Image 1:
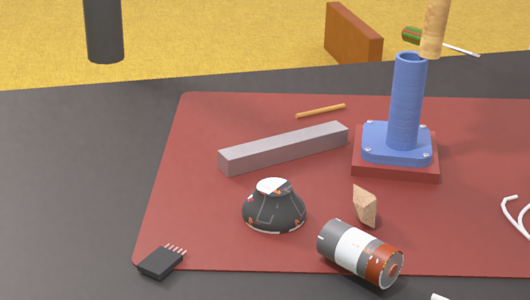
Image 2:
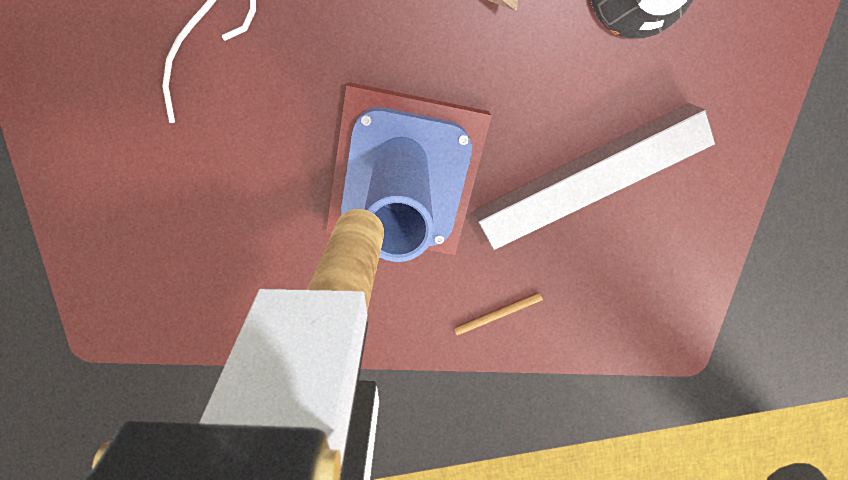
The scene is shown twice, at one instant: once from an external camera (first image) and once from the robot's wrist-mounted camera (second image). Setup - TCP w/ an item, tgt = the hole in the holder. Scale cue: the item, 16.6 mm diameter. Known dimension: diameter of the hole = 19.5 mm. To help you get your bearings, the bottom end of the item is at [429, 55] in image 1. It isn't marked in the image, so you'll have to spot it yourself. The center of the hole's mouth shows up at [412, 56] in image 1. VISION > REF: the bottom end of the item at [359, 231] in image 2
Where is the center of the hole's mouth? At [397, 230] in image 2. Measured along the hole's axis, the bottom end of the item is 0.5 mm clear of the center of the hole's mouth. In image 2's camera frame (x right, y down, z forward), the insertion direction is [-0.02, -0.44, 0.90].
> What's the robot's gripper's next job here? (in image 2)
Tilt the item's tail end 3° right, pivoting on its tip. Shift the item 12.6 mm right and 2.1 mm towards the camera. Then slide it straight in.
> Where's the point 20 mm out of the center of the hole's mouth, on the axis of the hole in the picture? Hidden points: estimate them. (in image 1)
[415, 30]
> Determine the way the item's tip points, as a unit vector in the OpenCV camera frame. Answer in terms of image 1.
[-0.07, 0.87, 0.48]
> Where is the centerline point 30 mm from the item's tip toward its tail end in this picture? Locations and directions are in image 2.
[345, 275]
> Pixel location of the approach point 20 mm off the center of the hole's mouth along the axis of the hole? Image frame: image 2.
[395, 258]
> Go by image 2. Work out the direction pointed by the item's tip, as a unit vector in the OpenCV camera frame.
[0.02, -0.43, 0.90]
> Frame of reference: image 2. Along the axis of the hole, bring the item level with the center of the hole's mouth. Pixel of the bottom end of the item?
[359, 230]
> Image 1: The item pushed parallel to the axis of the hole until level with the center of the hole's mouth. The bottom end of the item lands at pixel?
[428, 56]
